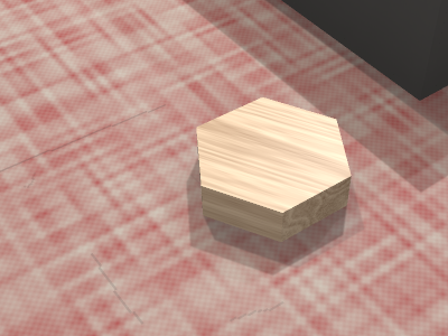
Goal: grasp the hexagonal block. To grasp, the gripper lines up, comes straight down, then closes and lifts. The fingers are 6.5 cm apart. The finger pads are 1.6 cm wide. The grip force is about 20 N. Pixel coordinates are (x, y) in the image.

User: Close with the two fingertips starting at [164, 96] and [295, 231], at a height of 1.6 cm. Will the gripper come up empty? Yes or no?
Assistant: Yes
